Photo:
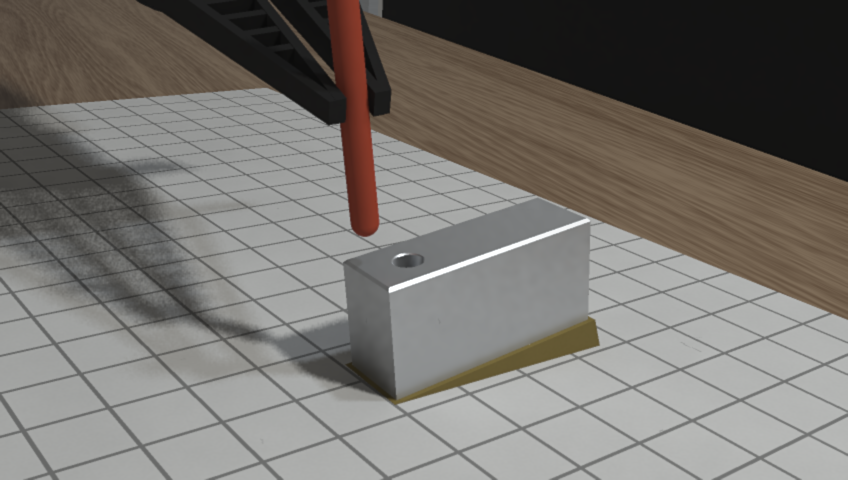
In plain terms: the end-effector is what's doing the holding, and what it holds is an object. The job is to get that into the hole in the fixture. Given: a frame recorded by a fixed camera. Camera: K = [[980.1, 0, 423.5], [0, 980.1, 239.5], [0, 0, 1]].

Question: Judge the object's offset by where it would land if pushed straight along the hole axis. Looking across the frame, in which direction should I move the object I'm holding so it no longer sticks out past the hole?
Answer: To the right.

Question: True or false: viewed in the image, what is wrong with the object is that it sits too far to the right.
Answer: False

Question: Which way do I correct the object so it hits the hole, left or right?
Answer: right
